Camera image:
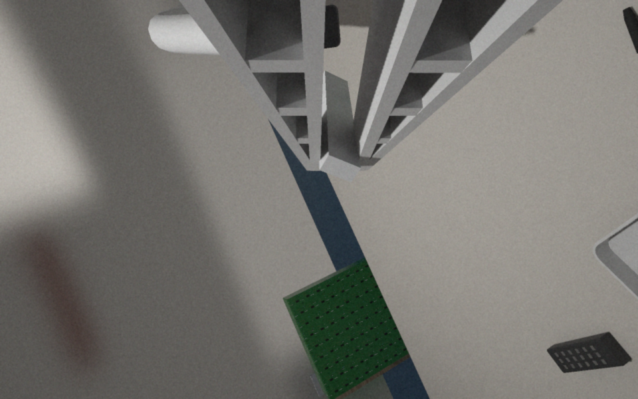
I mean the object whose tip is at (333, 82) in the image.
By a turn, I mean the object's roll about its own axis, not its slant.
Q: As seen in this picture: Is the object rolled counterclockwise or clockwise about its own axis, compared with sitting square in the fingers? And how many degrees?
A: 26° clockwise
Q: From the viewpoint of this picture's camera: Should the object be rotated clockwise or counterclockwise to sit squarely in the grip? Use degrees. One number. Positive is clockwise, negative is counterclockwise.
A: -26
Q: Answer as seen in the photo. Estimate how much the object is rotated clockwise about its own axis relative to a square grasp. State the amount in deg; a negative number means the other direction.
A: 26
